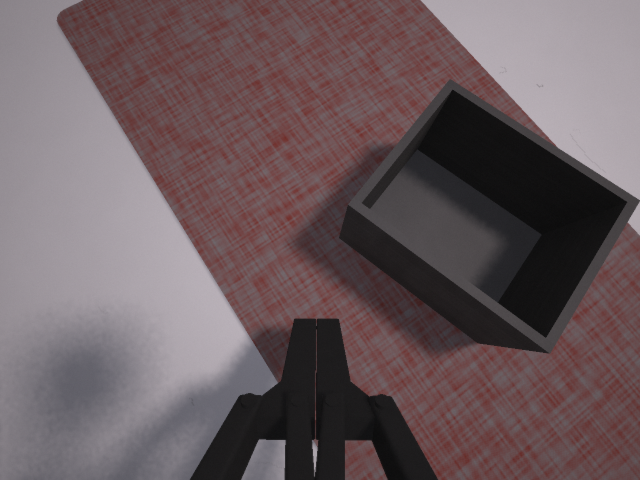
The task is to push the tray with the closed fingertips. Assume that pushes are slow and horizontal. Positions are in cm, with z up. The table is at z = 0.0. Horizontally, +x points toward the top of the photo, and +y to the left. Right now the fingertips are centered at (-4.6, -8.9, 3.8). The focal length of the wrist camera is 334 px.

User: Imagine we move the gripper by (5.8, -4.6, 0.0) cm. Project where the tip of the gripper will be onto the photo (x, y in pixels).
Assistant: (413, 202)

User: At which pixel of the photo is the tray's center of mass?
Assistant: (460, 225)

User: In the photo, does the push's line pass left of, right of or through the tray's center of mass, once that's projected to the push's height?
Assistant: Left of it

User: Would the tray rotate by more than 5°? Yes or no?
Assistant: Yes

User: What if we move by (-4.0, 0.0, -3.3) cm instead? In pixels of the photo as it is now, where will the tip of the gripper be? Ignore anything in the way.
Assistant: (316, 409)
